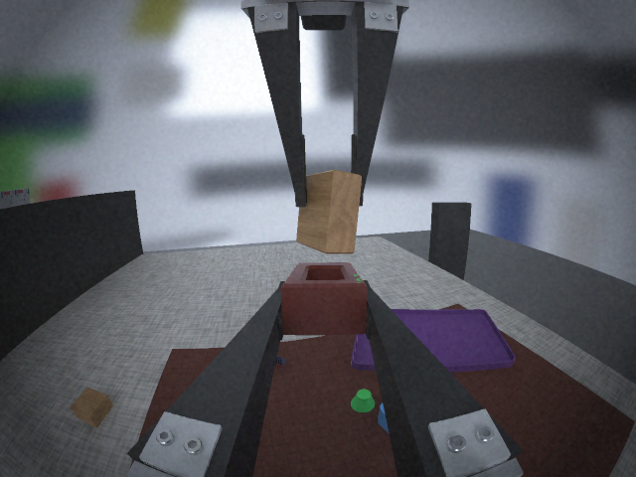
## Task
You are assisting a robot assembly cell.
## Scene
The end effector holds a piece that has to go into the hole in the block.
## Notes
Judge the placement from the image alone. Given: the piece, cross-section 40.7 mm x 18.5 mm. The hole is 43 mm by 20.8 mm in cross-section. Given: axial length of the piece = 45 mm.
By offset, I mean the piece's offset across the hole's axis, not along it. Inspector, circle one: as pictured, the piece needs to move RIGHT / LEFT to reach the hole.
Right

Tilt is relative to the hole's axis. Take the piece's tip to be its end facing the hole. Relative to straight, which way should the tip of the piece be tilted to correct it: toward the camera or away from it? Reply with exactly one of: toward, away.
toward

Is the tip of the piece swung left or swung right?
It's swung left.

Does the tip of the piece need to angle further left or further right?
Further right

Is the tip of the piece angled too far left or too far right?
Too far left

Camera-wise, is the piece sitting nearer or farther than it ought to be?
farther
